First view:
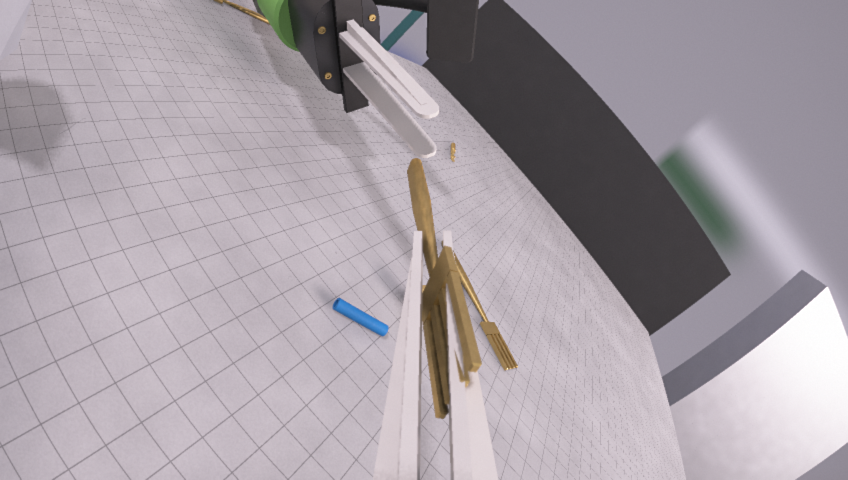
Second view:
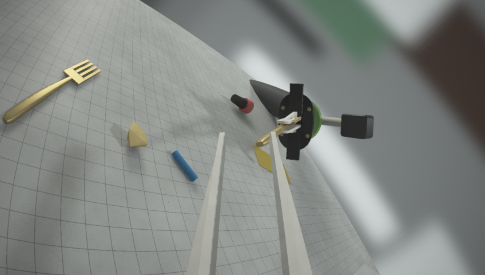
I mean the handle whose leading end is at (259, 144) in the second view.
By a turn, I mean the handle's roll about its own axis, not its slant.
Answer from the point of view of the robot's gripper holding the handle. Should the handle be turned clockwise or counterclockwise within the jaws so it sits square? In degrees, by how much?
21 degrees counterclockwise
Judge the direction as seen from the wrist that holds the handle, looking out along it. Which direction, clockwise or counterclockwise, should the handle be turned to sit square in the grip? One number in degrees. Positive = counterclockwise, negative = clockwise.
21
